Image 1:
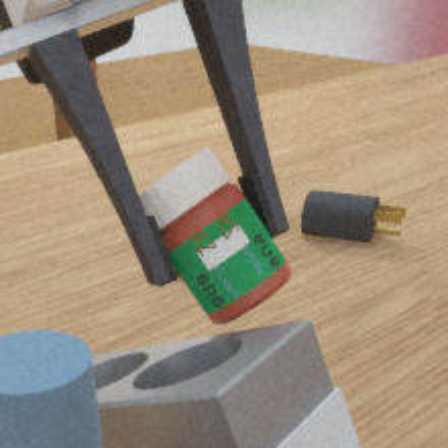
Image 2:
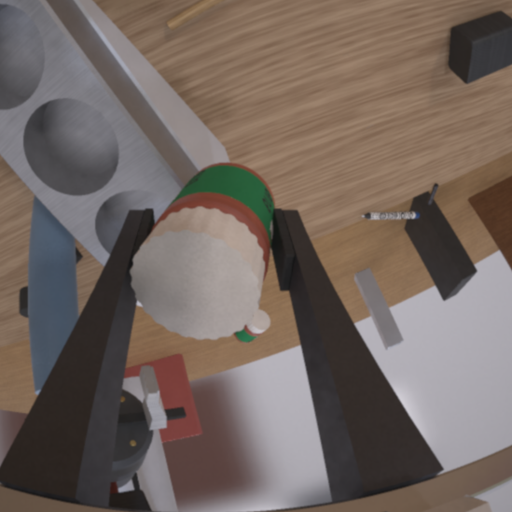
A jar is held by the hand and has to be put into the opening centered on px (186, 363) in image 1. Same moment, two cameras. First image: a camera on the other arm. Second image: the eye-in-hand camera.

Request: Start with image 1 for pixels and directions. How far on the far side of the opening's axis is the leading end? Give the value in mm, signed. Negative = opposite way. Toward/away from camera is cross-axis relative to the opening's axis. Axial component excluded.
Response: +24
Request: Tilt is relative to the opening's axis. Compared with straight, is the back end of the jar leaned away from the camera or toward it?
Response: Away from the camera
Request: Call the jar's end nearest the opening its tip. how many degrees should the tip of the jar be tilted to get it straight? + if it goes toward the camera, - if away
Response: -5.2°
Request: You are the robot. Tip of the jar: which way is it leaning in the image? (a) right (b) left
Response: a
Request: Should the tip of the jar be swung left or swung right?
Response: It should be swung left.
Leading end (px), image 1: (254, 301)
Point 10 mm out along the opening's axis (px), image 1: (175, 332)
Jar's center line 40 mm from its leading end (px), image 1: (185, 197)
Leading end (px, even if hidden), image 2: (229, 205)
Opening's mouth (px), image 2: (141, 232)
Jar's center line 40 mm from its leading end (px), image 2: (201, 270)
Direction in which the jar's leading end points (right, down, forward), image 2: [0.13, -0.37, 0.92]
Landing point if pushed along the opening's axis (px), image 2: (228, 197)
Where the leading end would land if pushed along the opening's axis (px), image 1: (260, 316)
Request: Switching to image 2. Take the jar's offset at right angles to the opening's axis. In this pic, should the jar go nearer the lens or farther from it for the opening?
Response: Farther
